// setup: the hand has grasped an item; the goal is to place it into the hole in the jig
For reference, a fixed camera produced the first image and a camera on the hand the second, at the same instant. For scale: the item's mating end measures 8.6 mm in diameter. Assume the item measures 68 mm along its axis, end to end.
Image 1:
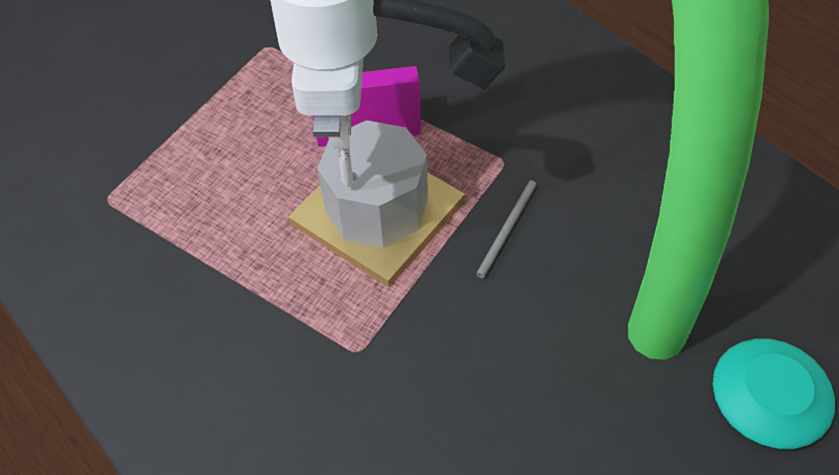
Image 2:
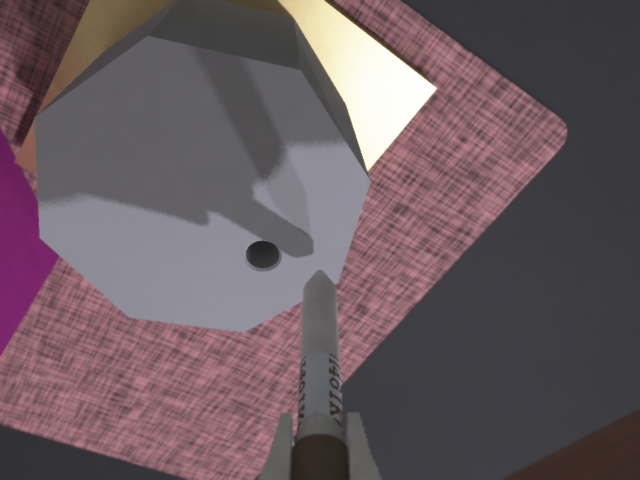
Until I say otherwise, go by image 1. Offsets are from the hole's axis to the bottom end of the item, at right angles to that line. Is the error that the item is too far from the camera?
No
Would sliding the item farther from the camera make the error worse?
No
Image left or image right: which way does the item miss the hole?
Image left
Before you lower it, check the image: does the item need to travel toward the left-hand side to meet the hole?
No
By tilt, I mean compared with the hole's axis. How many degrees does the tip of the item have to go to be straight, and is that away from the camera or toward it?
4°, away from the camera
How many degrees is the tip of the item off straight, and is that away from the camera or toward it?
4°, toward the camera
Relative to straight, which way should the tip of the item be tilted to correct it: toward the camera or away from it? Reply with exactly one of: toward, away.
away
